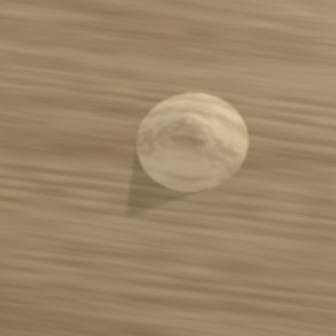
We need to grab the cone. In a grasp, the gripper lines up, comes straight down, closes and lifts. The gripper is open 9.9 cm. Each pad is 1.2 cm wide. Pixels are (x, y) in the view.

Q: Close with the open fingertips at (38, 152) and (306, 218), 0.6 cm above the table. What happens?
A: The fingers miss it, and close on air.
